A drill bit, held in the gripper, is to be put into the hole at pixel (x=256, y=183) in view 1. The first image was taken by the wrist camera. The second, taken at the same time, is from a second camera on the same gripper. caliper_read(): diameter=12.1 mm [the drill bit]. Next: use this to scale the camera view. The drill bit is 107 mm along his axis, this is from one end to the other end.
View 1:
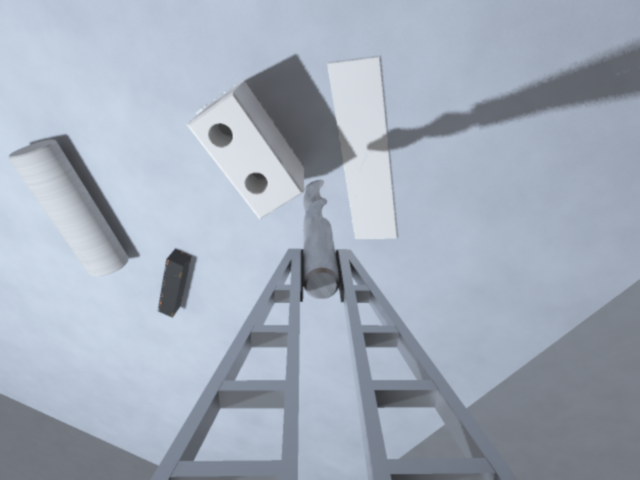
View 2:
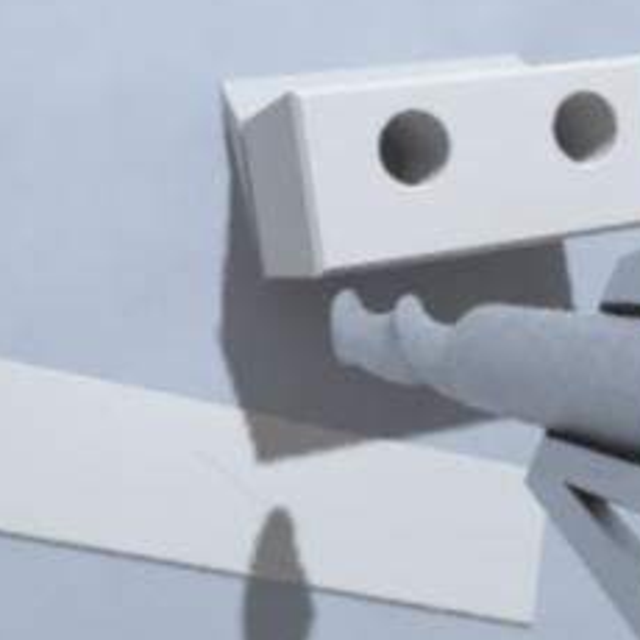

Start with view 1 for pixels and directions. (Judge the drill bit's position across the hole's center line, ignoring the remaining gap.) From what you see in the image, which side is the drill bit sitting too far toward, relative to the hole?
The right

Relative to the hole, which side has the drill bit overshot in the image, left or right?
Right

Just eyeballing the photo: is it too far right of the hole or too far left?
It's too far right.

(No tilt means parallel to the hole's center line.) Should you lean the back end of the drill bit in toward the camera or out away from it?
away

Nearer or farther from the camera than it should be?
nearer

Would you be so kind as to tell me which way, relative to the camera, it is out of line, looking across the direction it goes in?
Toward the camera
